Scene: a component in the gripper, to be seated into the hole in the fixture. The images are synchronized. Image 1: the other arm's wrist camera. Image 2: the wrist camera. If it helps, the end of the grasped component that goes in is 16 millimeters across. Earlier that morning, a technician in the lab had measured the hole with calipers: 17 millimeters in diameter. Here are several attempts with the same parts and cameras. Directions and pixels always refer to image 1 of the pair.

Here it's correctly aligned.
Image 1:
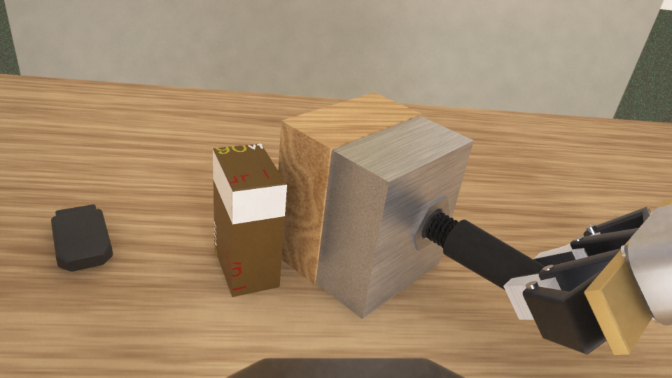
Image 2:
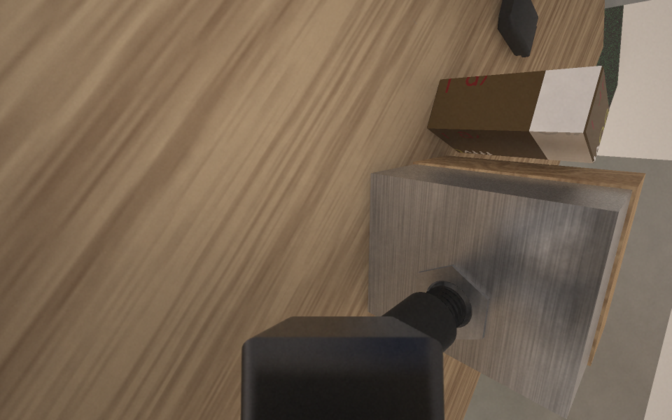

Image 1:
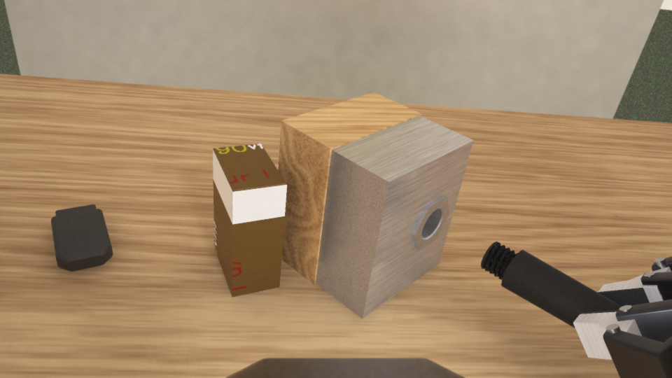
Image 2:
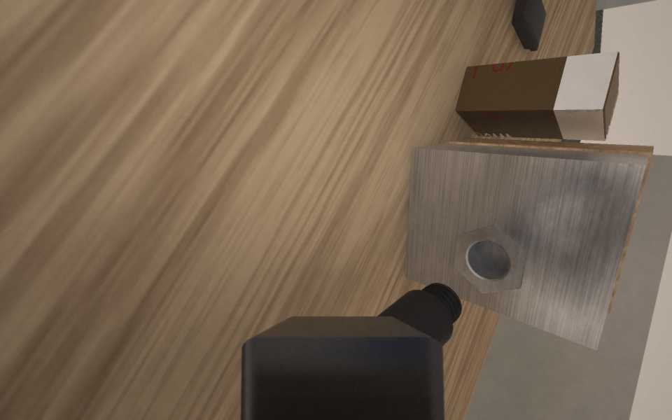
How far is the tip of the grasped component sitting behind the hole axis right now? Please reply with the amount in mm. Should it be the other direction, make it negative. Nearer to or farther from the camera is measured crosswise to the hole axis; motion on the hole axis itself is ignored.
9
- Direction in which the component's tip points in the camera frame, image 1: [-0.72, -0.44, 0.54]

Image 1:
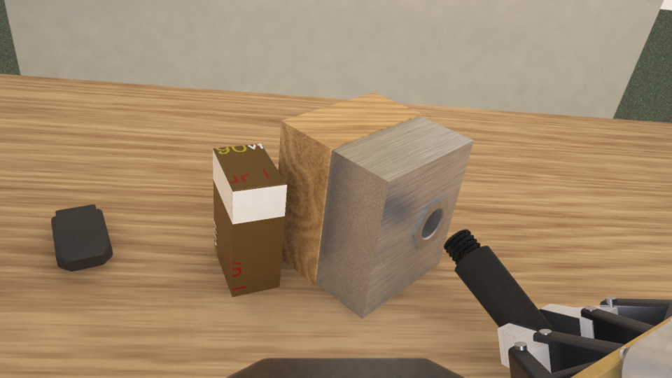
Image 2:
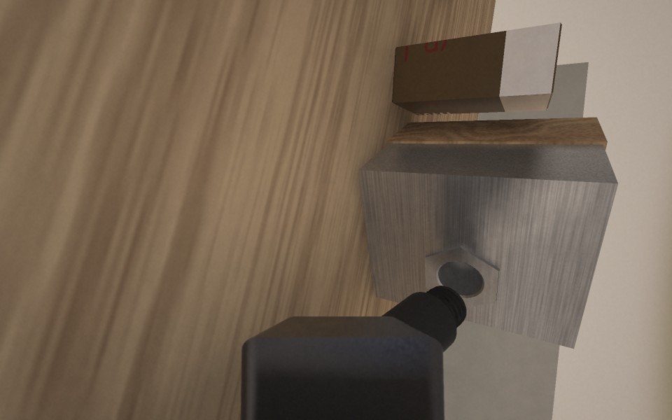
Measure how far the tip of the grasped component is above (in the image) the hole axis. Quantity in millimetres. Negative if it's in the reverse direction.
-1
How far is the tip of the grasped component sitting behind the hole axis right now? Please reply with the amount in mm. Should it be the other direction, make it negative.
2
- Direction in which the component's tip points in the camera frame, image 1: [-0.48, -0.71, 0.52]

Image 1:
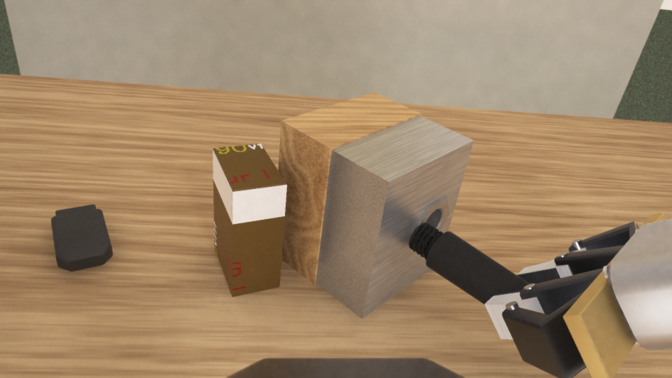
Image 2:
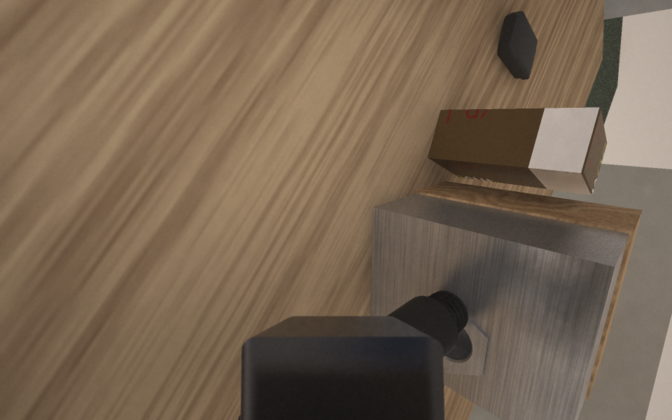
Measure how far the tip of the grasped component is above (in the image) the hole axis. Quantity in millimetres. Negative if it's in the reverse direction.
-9
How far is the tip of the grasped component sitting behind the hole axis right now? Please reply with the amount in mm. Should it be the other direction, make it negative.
-9
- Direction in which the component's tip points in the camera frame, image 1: [-0.69, -0.46, 0.56]
